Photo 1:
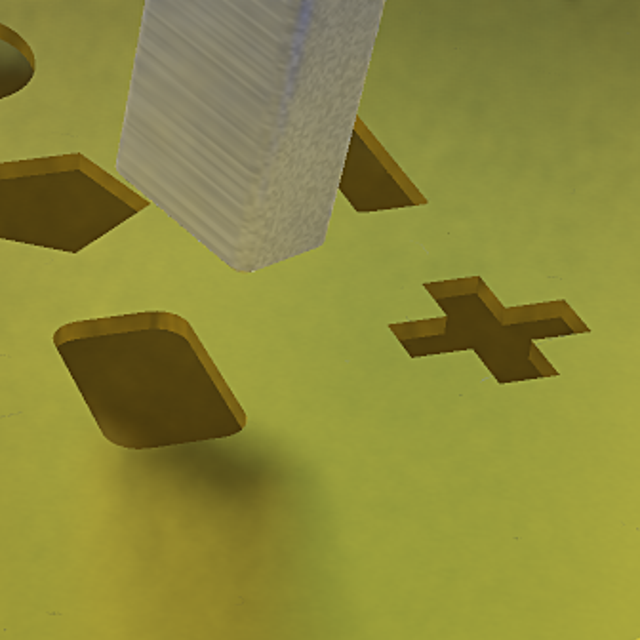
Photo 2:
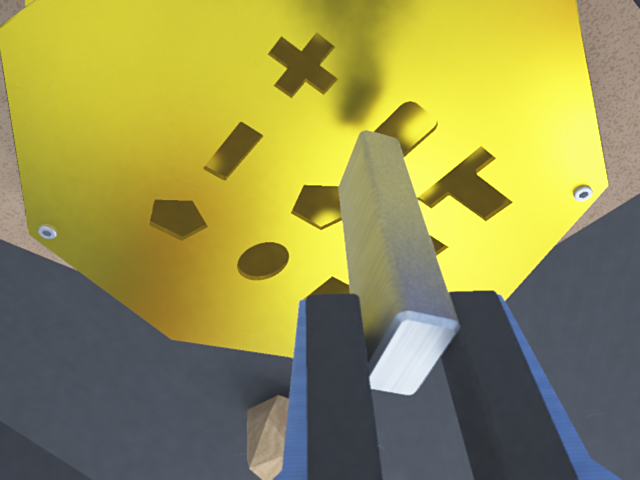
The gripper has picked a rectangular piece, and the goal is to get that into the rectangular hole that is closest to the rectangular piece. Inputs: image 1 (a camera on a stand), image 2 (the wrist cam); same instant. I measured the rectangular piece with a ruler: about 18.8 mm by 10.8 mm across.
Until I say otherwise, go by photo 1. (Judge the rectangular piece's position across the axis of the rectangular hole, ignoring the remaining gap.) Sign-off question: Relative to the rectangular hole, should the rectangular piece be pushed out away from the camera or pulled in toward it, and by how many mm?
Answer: In toward the camera, 7.9 mm
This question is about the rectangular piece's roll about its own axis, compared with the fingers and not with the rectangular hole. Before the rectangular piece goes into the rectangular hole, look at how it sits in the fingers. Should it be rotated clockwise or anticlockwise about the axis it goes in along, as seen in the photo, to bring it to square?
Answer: It should be rotated anticlockwise.
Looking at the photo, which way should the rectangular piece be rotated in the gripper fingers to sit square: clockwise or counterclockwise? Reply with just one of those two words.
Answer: counterclockwise
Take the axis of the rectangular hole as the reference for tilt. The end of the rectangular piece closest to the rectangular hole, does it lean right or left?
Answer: It leans left.
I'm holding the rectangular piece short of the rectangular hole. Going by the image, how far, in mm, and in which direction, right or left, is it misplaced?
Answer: 5.2 mm, right
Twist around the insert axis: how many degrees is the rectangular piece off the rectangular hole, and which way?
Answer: 21°, counterclockwise
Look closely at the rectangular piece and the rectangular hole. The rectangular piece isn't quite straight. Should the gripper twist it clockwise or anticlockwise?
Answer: clockwise
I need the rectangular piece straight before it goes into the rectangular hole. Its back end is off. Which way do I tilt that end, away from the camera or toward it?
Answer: Away from the camera.
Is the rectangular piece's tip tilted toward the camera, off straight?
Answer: No.
